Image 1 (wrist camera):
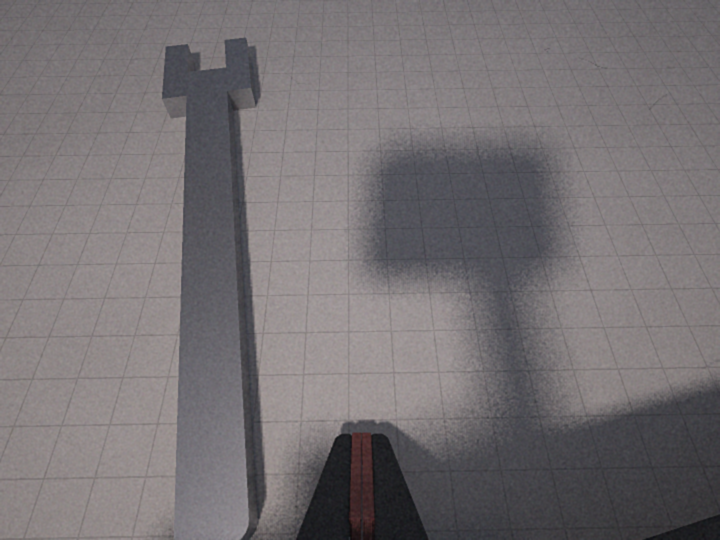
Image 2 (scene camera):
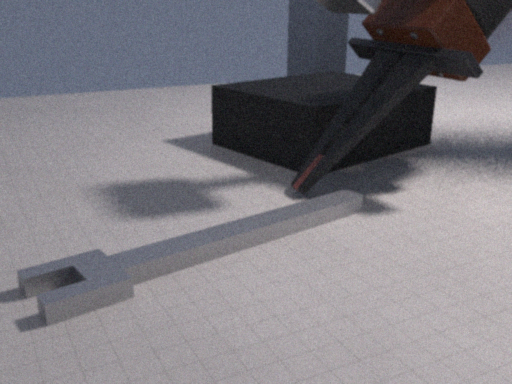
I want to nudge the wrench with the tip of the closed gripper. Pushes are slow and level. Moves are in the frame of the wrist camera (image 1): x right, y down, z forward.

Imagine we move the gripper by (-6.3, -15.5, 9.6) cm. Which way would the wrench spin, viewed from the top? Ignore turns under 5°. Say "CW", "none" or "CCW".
CCW
